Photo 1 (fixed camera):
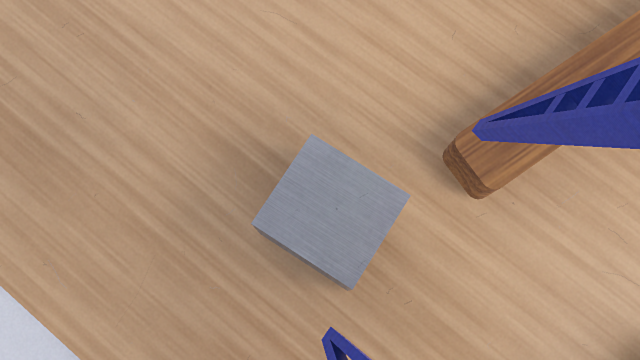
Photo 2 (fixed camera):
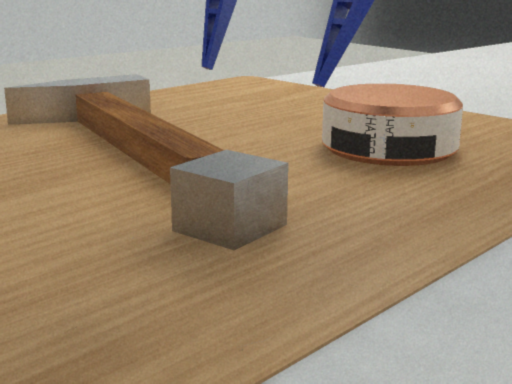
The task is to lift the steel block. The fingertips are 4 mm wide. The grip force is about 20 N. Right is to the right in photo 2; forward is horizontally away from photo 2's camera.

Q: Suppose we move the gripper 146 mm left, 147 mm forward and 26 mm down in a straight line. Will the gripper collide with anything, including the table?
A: No
